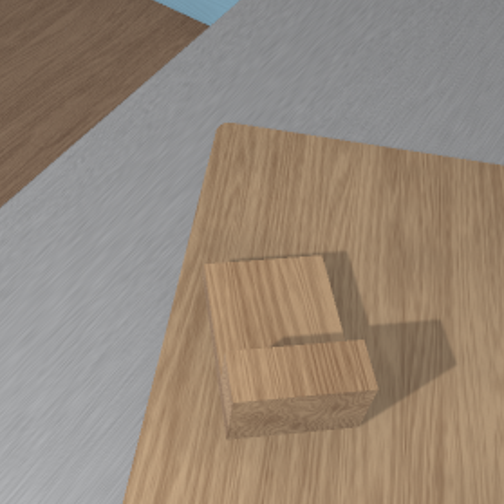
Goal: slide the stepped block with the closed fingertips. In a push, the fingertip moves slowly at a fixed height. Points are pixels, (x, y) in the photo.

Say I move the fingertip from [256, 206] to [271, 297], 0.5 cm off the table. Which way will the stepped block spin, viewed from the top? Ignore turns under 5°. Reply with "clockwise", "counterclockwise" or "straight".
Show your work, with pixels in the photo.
In the photo, it goes mostly down.
The center of mass is at [283, 354]. Projected to the push's height, it's at [280, 362].
The push's line passes through the center of mass.
Pushing down, through the center of mass, slides it with almost no turn.
Answer: straight
